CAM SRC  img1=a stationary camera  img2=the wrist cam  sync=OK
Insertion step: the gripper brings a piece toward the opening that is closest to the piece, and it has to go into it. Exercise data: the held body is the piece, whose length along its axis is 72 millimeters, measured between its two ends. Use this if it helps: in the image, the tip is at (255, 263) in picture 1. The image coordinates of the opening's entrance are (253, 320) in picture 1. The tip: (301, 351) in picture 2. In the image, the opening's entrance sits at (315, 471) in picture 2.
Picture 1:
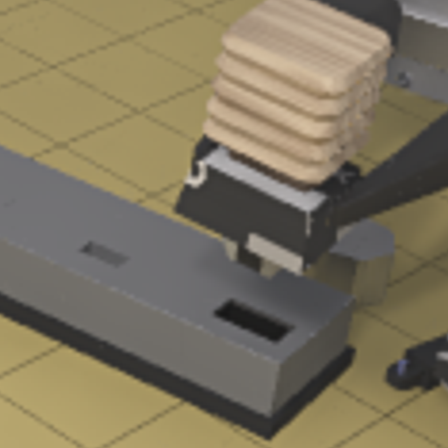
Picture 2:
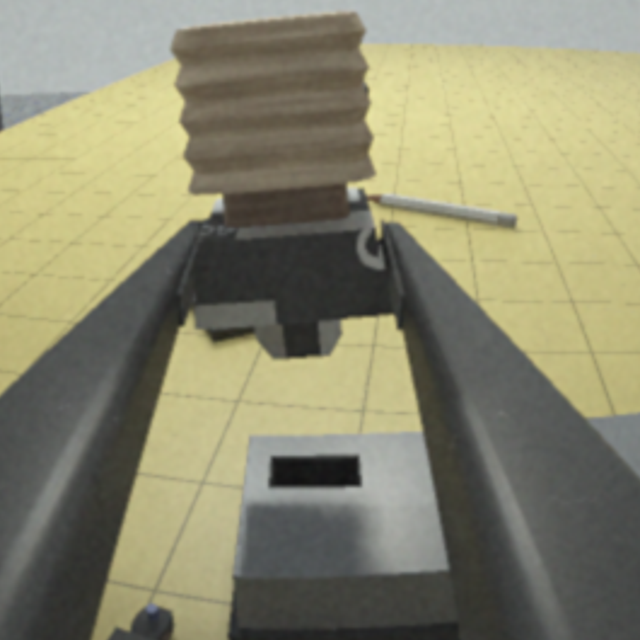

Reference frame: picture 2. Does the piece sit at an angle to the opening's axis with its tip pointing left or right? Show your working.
Tip at (301, 351)
50 mm back along its center line: (279, 127)
If it were straight, that would be at (295, 129)
The difference has a component of 15.5 px left
At about 5.06 px/mm, that's 15.5 / 5.06 = 3.1 mm
Its top leans asin(3.1 / 50) = 4° that way, so its tip points right
Answer: Right
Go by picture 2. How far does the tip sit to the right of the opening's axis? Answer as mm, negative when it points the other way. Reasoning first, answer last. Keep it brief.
Tip at (301, 351), opening at (315, 471)
Gap along the axis ≈ 25.0 mm
Pushed straight in, it lands at (304, 439)
Its miss has a component of 10.2 px left
Scale that way ≈ 4.3 px/mm
Offset = 10.2 / 4.3 = 2.4 mm
Answer: -2.4
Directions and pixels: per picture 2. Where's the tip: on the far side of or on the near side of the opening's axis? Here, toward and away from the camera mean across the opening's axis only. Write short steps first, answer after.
Picture 2: tip at (301, 351), opening at (315, 471)
Picture 1: tip at (255, 263), opening at (253, 320)
Let g be the gap along the axis, d the offset away from picture 2's camera, and s the offset to the right in picture 2
s ≈ -2.4 mm
In picture 2 it looks 26.6 mm out along the axis: 0.76 g + 0.66 d + 0.01 s = 26.6
In picture 1 it looks 15.1 mm out along the axis: 0.85 g - 0.49 d + 0.2 s = 15.1
Solving: g = 25.0 mm, d = 11.6 mm
Answer: Far side
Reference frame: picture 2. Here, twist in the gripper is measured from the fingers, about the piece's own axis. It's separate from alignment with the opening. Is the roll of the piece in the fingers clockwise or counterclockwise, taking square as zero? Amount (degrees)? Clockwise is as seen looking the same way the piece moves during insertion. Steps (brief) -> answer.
Across its tip, its midline runs from (273, 353) to (329, 349)
Square in the fingers, that would run from (273, 353) to (329, 349)
So it's rolled about 0°
Answer: 0°
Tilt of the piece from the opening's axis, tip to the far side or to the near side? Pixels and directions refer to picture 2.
Near side
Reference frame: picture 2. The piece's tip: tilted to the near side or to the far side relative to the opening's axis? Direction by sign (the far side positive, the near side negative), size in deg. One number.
-3
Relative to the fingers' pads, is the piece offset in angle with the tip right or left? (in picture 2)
Right
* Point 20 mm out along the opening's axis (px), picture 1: (265, 258)
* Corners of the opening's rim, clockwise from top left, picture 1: (215, 314), (232, 300), (292, 326), (275, 341)
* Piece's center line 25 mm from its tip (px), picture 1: (273, 186)
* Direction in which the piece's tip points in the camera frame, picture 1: [-0.13, 0.84, 0.53]
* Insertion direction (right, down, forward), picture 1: [-0.11, 0.88, 0.46]
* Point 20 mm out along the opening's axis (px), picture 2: (313, 400)
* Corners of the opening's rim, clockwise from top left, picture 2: (274, 458), (356, 456), (358, 484), (272, 486)
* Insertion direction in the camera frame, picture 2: [0.03, 0.94, 0.33]
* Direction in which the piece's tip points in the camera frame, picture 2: [0.09, 0.96, 0.28]
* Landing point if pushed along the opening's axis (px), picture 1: (241, 341)
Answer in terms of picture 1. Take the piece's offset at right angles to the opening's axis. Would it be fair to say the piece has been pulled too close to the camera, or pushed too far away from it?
pulled
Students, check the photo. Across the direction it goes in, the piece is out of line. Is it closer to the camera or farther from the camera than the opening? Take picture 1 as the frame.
Closer
